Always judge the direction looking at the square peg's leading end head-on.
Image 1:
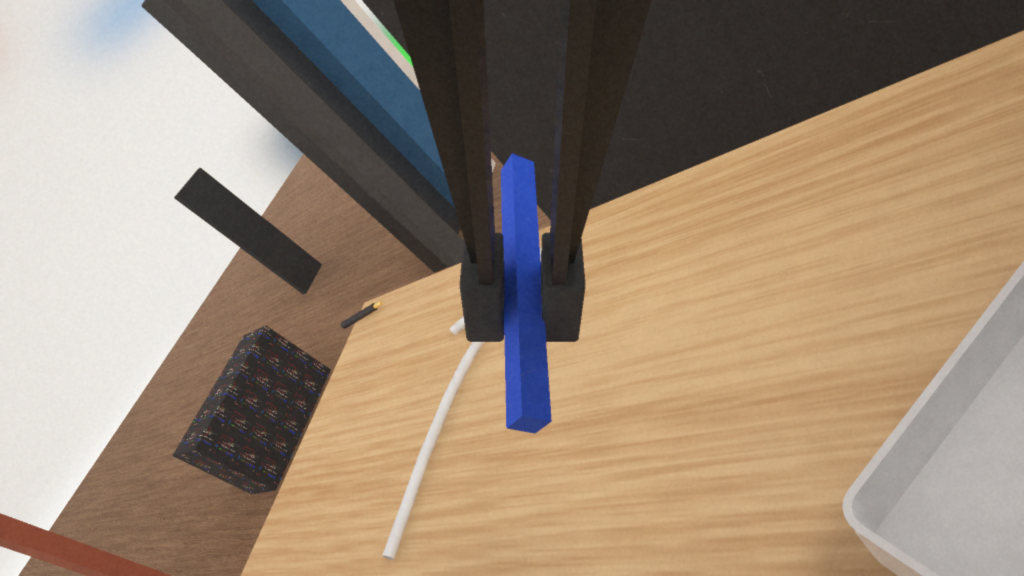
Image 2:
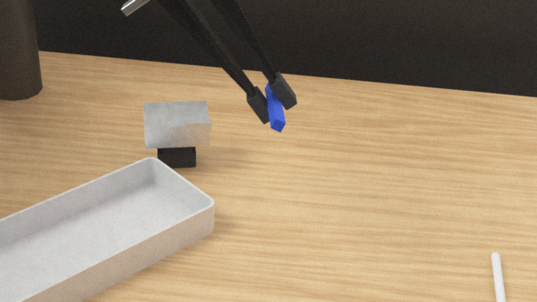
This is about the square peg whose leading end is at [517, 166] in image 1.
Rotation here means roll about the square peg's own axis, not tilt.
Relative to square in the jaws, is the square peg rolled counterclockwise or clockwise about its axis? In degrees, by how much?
Counterclockwise, 28 deg
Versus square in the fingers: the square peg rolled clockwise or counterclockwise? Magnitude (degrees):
Counterclockwise, 28 deg
